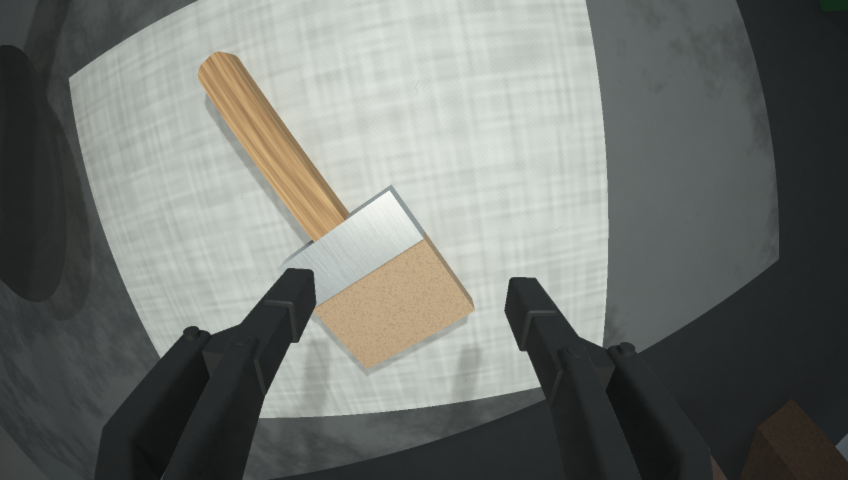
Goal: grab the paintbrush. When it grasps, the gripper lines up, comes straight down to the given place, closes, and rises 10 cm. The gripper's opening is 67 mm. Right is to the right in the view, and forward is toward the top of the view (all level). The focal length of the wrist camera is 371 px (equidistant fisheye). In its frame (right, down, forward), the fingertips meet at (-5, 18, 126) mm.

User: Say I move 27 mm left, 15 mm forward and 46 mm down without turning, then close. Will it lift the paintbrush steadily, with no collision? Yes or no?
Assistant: Yes

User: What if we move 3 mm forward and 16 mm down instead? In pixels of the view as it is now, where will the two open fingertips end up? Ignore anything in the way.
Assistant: (325, 262) and (497, 268)

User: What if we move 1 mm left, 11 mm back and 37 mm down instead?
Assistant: (337, 270) and (485, 276)

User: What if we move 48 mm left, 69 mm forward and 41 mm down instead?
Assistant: (227, 99) and (375, 93)
